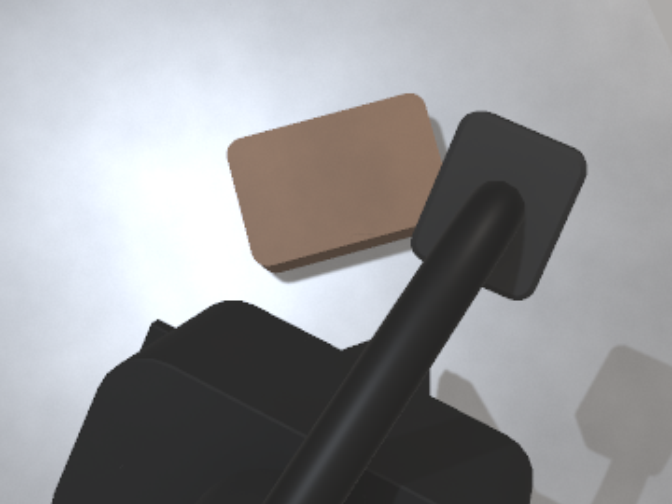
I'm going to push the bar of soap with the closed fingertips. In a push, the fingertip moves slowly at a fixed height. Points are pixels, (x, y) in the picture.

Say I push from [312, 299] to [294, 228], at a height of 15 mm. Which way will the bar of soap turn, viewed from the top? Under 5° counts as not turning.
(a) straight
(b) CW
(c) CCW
b
